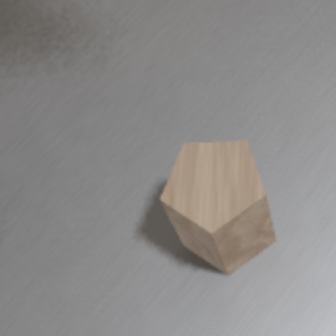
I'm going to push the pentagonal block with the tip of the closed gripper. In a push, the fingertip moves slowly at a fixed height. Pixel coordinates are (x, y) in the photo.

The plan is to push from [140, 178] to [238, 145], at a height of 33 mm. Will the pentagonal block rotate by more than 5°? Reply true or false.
true
